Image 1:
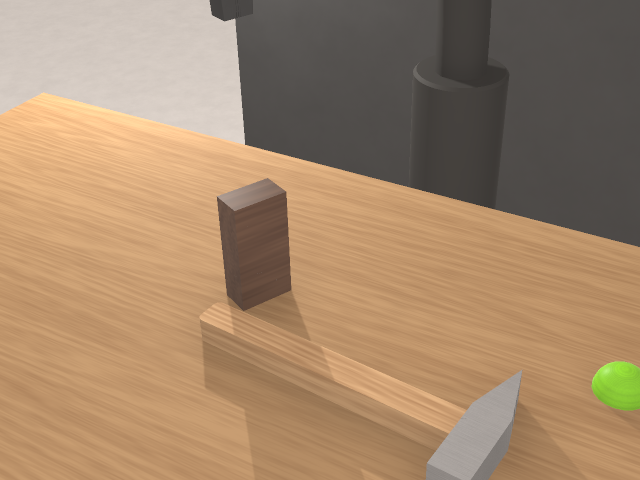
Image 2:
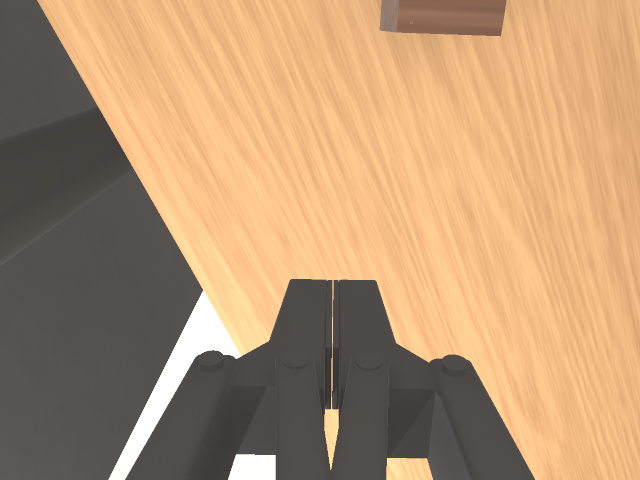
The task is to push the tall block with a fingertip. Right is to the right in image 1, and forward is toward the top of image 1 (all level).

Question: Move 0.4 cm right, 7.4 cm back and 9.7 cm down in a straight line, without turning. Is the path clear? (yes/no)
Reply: no
